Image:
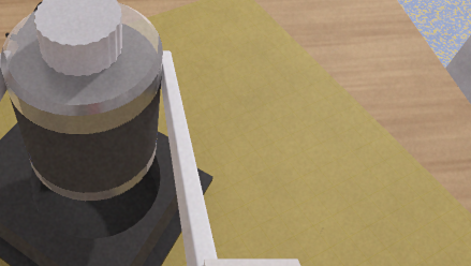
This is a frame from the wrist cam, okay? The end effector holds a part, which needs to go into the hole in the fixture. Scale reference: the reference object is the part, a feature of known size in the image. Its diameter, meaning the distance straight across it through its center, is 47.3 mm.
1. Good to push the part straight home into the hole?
Yes. It's lined up and straight, so guide it straight in.

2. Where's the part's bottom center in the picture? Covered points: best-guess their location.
(93, 144)

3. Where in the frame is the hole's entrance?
(95, 174)

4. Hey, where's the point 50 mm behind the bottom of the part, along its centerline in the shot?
(82, 52)

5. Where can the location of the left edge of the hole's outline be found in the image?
(30, 183)

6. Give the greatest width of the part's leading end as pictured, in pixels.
116 px

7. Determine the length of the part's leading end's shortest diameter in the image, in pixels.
98 px

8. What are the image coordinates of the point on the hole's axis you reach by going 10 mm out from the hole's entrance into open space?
(94, 162)

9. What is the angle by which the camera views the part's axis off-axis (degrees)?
32.6°

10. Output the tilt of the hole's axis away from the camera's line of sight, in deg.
29.0°

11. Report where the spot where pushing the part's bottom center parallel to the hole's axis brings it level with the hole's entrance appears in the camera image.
(96, 171)

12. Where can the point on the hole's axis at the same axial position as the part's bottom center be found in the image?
(92, 147)

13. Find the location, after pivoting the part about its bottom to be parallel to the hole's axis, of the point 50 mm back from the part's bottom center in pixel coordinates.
(82, 52)
